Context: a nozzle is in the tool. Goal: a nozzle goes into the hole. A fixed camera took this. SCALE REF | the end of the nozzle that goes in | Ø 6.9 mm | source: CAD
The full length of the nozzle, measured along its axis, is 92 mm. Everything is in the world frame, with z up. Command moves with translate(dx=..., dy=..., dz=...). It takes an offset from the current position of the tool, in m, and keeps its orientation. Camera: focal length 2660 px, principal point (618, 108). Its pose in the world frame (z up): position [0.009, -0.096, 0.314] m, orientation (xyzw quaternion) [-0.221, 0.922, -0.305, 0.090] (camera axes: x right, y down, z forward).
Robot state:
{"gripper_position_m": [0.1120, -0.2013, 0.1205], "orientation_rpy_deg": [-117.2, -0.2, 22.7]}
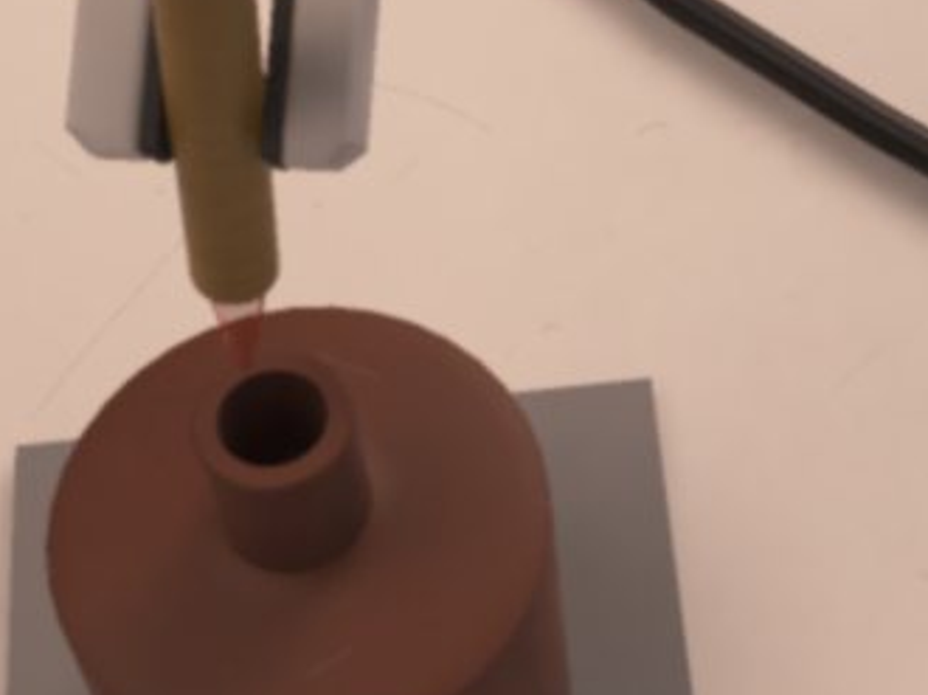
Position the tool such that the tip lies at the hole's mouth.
translate(dx=-0.0035, dy=0.0017, dz=-0.0054)
